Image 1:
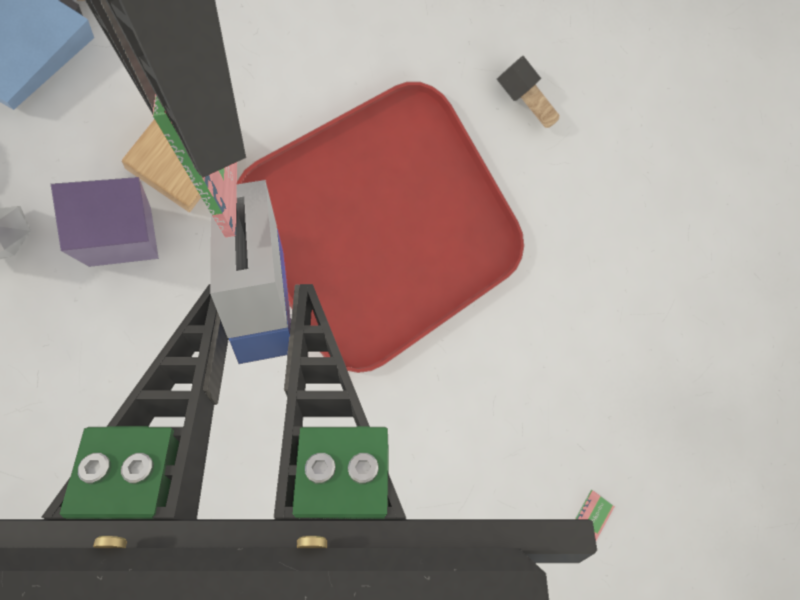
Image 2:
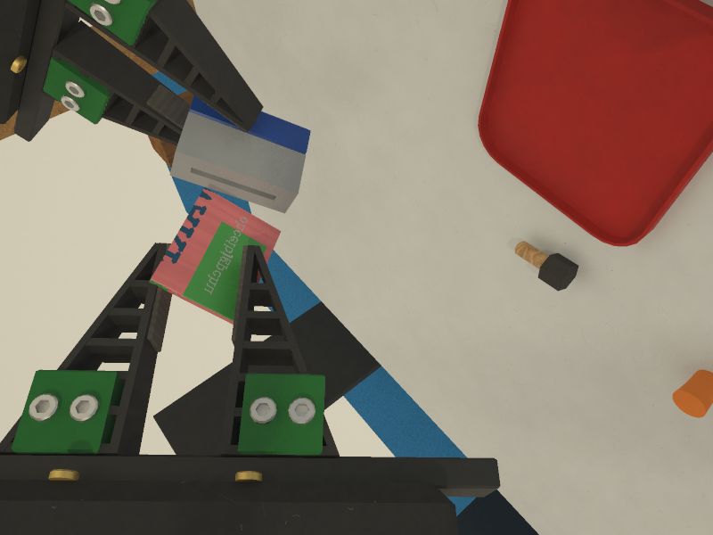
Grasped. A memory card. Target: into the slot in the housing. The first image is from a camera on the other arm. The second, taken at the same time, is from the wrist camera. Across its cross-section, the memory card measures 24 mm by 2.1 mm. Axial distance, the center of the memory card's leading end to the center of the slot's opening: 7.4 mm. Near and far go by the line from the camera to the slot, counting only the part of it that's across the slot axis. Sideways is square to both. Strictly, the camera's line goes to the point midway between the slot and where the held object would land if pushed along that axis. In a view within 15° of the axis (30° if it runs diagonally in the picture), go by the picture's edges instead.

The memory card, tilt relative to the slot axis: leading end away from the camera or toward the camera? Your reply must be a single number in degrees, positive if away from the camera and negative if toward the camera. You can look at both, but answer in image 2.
8
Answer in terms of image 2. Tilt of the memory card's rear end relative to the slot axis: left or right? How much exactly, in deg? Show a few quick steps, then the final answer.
Leading end at [242, 211]
30 mm back along its center line: [198, 297]
If it were straight, that would be at [217, 309]
The difference has a component of 21.6 px left
At about 4.11 px/mm, that's 21.6 / 4.11 = 5.3 mm
Its rear end leans asin(5.3 / 30) = 10° that way, so its leading end points right
=> left, 10 deg
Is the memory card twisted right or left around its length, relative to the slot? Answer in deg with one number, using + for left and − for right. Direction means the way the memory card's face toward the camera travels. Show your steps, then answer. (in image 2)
Across its leading end, its midline runs from [203, 188] to [279, 232]
Matched to the slot, that would run from [202, 190] to [281, 230]
So it's rolled about 6° right
=> -6
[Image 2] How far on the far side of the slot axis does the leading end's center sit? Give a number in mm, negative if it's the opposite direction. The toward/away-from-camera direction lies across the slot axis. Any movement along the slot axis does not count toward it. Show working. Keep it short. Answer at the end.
Image 2: leading end at [242, 211], slot at [234, 184]
Image 1: leading end at [231, 192], slot at [240, 231]
Let g be the gap along the axis, d the offset away from image 2's camera, and s the offset to the right in image 2
s ≈ 4.1 mm
In image 2 it looks 6.4 mm out along the axis: 0.84 g + 0.54 d - 0.01 s = 6.4
In image 1 it looks 0.7 mm across the axis (right is positive): 1.0 d + 0.06 s = 0.7
Solving: g = 7.4 mm, d = 0.5 mm
=> 0.5
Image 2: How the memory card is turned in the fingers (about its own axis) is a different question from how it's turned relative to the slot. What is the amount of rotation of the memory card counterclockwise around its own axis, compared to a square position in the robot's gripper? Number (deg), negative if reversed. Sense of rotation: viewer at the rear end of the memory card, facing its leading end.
-29
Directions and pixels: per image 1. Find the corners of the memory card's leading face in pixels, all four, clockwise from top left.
[228, 151], [237, 150], [235, 236], [225, 238]
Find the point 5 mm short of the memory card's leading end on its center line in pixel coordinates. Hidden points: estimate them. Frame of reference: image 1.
[223, 175]
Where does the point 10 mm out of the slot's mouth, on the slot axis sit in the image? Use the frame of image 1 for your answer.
[228, 193]
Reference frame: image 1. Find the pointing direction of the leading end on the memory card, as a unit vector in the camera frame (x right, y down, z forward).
[0.11, 0.51, 0.85]
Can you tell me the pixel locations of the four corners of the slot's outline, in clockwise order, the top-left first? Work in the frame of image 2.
[191, 167], [276, 196], [273, 200], [190, 172]
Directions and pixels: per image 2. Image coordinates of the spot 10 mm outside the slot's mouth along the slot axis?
[226, 214]
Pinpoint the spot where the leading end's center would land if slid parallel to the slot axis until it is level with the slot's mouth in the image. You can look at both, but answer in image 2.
[248, 189]
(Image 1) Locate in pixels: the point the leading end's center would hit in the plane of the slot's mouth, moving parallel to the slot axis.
[240, 219]
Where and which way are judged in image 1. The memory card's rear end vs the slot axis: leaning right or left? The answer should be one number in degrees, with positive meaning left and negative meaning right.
8
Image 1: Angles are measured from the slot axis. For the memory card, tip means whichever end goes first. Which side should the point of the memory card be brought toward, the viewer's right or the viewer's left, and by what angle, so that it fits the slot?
The viewer's left, 8°
